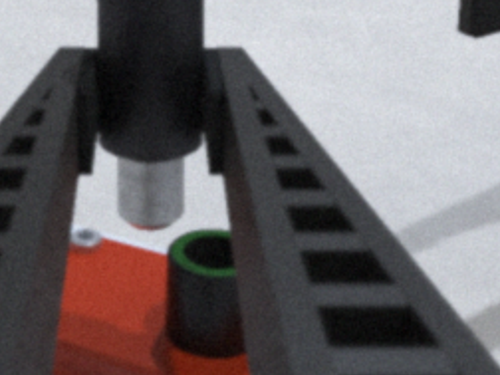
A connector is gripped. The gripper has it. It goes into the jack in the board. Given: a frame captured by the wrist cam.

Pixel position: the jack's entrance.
(215, 252)
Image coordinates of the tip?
(150, 219)
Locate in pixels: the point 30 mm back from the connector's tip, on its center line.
(150, 44)
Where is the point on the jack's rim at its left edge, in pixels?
(182, 250)
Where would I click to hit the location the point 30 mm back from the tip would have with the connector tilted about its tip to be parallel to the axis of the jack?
(155, 44)
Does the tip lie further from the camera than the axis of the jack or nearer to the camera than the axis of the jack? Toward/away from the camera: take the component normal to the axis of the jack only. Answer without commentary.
Nearer
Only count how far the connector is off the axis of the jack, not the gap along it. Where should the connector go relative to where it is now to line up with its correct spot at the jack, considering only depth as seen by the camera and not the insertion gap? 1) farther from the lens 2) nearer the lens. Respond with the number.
1
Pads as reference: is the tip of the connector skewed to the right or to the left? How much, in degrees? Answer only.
0.0°
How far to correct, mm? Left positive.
-11.3 mm
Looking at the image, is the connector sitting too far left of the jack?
Yes
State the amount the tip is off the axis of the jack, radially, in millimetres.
16.1 mm
